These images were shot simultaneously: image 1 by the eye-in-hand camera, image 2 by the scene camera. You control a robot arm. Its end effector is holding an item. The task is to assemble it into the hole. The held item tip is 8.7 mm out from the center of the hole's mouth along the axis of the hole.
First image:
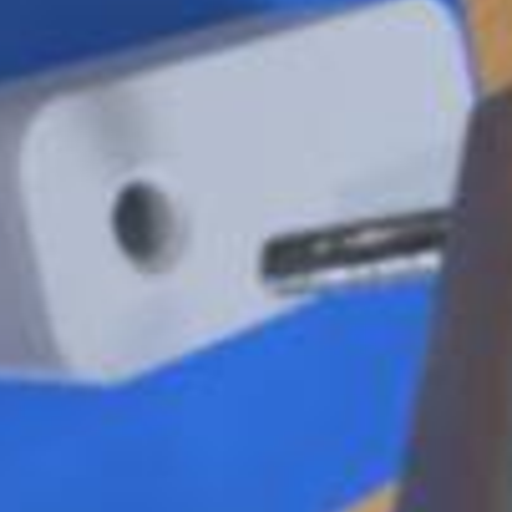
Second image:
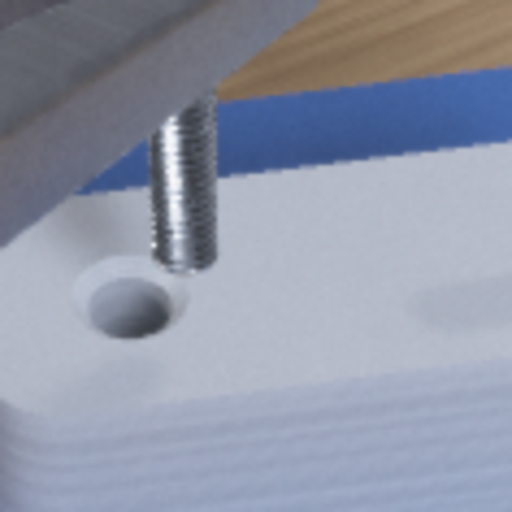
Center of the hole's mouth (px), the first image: [152, 219]
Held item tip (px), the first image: [279, 266]
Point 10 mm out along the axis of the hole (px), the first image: [248, 216]
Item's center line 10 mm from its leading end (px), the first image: [380, 251]
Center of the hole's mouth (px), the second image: [129, 297]
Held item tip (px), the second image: [185, 255]
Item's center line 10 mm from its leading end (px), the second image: [182, 148]
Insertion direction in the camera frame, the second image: [-0.06, 0.60, 0.80]
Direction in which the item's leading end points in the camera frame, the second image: [-0.05, 0.68, 0.74]
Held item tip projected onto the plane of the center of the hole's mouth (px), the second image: [186, 337]
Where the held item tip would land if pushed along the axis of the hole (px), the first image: [196, 267]
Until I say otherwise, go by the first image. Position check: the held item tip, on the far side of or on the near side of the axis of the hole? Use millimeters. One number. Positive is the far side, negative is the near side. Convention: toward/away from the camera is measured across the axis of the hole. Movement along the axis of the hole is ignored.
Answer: 4.5
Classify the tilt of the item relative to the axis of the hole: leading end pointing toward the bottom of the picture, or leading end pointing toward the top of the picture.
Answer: Down
